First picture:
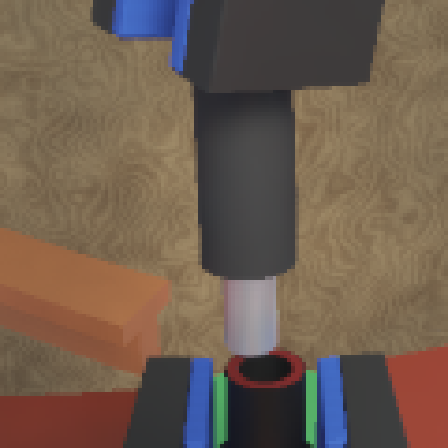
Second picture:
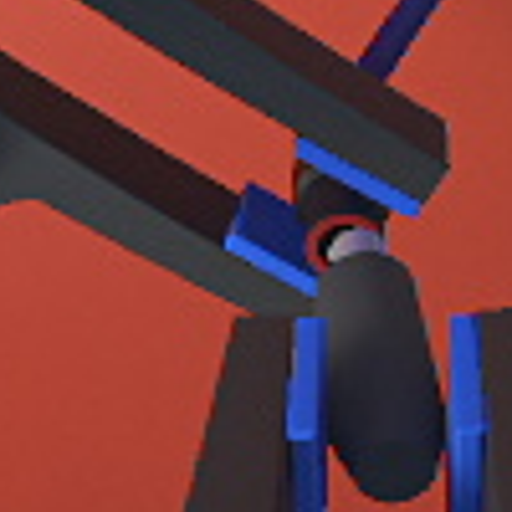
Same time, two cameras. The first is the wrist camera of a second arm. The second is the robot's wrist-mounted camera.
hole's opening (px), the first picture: [265, 368]
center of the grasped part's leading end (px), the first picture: [251, 349]
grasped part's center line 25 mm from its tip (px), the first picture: [244, 135]
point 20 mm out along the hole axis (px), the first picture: [265, 206]
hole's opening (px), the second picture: [344, 247]
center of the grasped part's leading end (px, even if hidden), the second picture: [357, 248]
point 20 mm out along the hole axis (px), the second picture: [347, 333]
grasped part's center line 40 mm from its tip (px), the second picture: [390, 448]
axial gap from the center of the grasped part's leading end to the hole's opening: 2 mm
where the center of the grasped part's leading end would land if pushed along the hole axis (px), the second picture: [356, 239]
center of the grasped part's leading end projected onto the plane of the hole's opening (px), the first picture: [251, 365]
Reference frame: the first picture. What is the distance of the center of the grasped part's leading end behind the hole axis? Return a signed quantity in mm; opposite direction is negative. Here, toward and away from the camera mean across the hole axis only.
+1
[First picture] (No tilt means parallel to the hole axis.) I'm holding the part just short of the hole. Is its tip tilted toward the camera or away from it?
Toward the camera.
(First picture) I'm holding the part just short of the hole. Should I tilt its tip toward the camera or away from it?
Away from the camera.
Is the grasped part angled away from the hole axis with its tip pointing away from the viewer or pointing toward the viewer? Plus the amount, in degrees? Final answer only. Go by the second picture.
toward, 0.3 degrees
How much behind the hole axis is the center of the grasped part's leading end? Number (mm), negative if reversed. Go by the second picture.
-1
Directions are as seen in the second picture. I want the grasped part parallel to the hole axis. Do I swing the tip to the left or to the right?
right
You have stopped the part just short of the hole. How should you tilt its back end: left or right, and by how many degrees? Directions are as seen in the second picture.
Left, 2.5°
